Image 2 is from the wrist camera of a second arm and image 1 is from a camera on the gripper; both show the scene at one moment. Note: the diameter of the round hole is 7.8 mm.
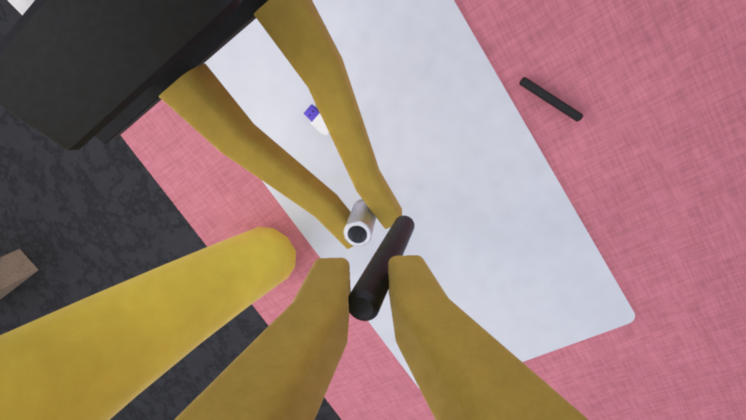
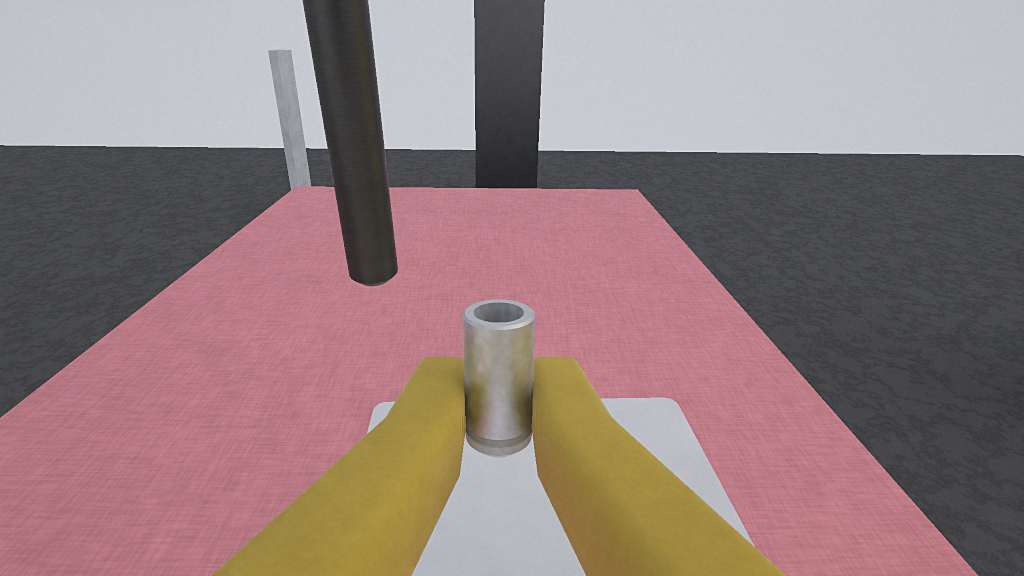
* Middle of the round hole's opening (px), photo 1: (357, 234)
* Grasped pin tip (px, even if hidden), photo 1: (404, 224)
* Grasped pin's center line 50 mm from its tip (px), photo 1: (373, 284)
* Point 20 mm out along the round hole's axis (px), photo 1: (348, 262)
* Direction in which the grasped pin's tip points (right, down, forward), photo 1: [0.25, -0.26, 0.93]
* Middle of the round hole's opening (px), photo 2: (498, 312)
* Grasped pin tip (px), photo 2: (374, 277)
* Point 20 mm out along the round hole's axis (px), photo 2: (498, 180)
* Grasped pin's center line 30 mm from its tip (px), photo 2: (346, 74)
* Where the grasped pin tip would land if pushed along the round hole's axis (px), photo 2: (376, 303)
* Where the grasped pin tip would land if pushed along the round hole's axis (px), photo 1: (405, 219)
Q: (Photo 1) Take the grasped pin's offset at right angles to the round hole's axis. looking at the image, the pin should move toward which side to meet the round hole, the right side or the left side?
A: the left side
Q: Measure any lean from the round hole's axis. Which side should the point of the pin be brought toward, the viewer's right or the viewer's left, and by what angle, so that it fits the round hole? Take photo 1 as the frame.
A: The viewer's left, 8°
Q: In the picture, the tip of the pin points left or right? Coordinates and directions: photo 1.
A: right
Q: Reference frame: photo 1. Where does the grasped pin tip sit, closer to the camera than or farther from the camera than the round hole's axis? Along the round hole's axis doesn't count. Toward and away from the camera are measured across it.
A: Closer
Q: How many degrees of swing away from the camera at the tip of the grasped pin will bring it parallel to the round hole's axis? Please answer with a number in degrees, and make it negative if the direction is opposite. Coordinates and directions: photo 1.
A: -8
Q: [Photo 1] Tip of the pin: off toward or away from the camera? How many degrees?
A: Away, 8°
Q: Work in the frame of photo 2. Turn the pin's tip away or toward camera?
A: toward
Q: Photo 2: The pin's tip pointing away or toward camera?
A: away
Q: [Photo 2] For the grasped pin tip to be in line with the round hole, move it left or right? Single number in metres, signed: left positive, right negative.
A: -0.0189
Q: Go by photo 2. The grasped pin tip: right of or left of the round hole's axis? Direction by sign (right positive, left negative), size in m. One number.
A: -0.0189
